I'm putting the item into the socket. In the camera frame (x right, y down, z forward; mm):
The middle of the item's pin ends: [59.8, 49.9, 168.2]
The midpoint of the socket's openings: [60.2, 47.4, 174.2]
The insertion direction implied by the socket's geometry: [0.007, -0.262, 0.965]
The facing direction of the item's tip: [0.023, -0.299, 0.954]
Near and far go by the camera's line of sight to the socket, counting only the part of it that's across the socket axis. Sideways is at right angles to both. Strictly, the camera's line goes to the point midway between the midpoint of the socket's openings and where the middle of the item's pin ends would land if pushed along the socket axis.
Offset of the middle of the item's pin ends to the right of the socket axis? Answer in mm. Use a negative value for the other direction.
-0.7
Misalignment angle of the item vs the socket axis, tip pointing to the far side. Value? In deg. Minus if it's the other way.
-1.4
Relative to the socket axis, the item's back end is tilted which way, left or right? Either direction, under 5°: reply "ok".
ok
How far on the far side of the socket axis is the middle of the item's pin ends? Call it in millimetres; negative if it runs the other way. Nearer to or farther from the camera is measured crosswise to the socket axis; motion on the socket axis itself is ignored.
0.5
